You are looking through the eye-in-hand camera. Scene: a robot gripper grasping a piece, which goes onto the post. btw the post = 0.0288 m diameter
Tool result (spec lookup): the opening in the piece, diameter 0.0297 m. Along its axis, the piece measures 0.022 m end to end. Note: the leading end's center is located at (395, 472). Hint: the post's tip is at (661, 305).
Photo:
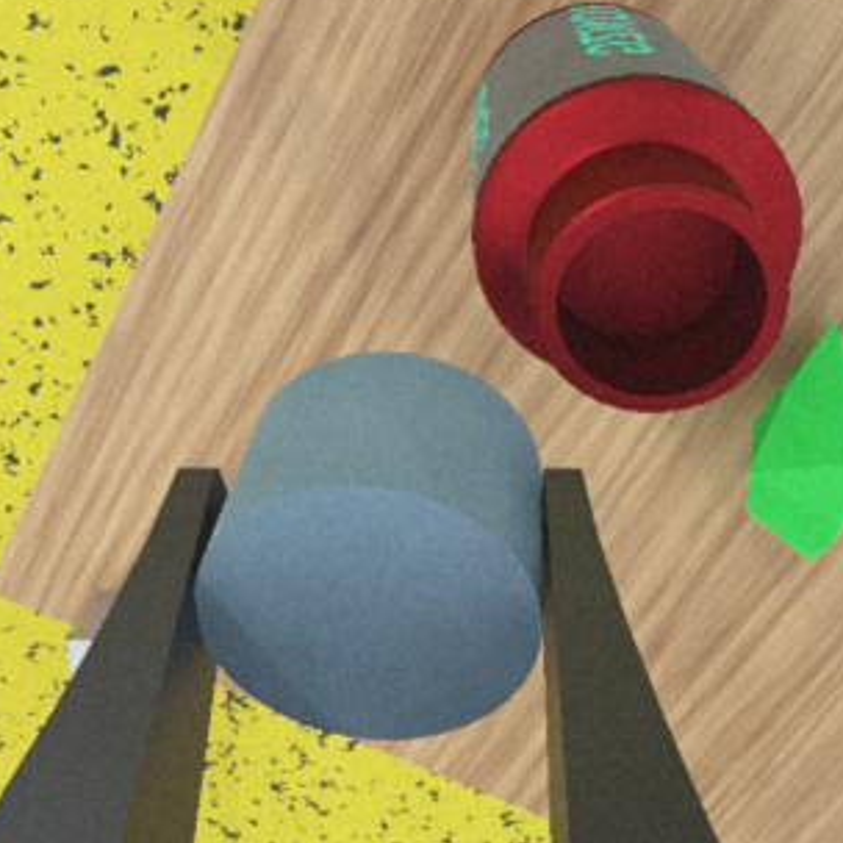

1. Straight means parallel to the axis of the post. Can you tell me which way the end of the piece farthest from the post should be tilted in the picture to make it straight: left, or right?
Right
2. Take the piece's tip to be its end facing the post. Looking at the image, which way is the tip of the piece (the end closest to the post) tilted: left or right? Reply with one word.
right
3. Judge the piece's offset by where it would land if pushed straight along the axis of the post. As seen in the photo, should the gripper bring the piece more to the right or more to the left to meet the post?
It should bring it more to the right.
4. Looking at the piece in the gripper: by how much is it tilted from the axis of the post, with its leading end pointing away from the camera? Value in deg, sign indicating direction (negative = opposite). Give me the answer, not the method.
-4
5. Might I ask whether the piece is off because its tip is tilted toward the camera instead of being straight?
Yes
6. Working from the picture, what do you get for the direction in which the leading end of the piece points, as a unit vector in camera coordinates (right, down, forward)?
[0.07, -0.44, 0.90]
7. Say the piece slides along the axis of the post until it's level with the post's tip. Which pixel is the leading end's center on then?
(397, 457)
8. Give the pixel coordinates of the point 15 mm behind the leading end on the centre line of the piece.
(377, 568)
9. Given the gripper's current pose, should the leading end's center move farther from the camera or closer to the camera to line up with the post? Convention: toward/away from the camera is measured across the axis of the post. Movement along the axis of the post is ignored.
closer
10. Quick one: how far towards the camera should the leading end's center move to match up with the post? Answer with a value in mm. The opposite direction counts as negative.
17.4
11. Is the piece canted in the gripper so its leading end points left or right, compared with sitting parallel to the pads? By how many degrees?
3° right
